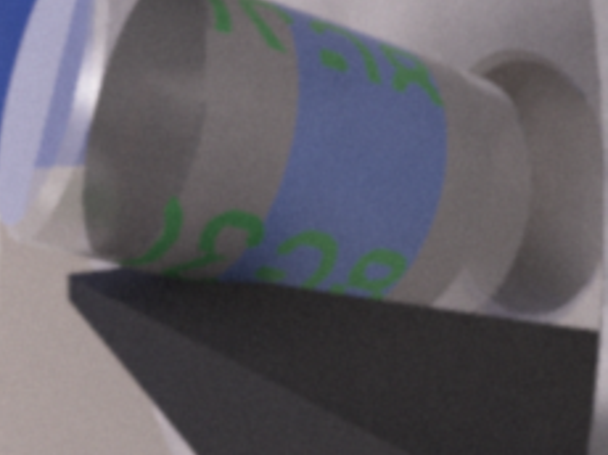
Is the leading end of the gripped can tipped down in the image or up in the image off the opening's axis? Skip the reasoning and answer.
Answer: Down
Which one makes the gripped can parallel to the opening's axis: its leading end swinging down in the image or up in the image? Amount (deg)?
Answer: Up, 17.8 deg
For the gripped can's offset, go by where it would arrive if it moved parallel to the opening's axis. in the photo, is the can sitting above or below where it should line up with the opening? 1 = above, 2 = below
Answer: 2
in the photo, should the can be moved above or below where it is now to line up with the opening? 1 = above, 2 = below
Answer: 1
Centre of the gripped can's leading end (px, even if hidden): [451, 206]
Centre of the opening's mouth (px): [514, 190]
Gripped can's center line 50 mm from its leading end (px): [218, 137]
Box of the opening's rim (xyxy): [438, 60, 605, 317]
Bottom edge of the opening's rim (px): [525, 318]
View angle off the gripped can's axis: 49.4 deg
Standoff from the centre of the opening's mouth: 17.0 mm
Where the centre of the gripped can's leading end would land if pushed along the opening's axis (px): [514, 196]
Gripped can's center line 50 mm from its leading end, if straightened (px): [213, 239]
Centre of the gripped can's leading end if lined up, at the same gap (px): [452, 199]
